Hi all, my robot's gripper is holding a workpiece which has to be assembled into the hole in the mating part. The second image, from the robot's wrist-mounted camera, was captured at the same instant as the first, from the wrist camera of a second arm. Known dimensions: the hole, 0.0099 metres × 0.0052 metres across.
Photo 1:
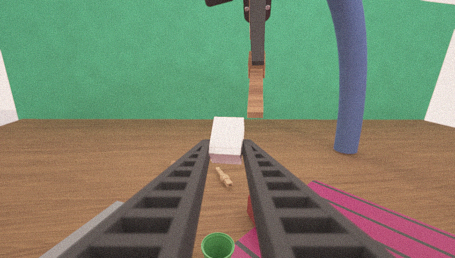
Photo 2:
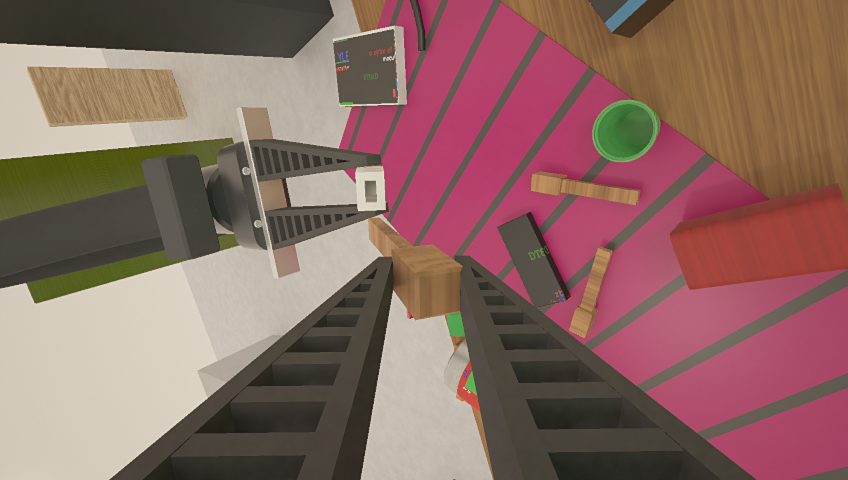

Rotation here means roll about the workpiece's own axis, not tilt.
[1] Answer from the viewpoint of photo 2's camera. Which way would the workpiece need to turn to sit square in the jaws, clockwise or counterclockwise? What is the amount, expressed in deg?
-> 0°
